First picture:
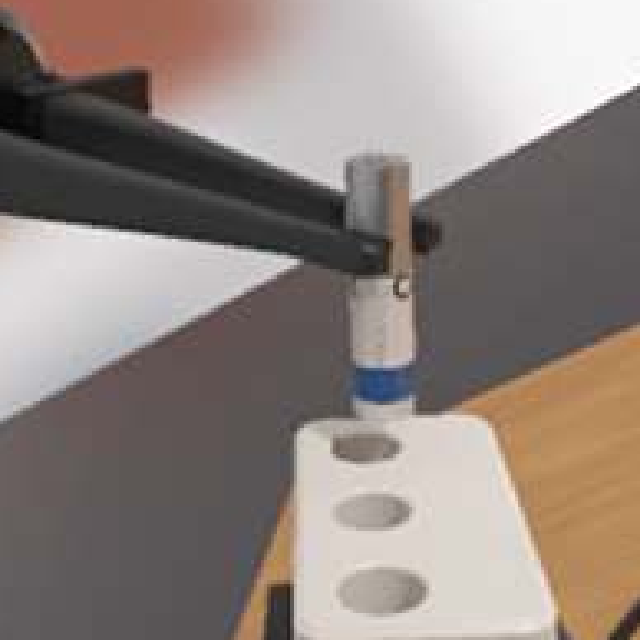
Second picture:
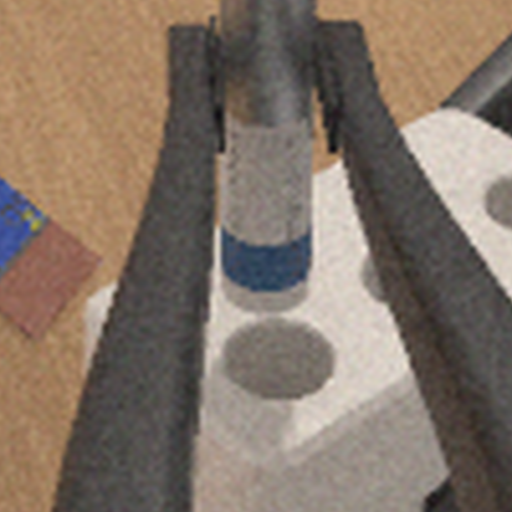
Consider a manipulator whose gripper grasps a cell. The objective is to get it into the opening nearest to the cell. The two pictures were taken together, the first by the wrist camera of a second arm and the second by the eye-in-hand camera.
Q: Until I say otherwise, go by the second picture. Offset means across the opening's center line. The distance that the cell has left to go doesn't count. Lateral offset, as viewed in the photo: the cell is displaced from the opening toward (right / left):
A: Left
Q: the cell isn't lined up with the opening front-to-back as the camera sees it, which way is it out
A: back, away from the camera
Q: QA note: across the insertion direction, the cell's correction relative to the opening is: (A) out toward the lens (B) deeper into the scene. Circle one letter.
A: A
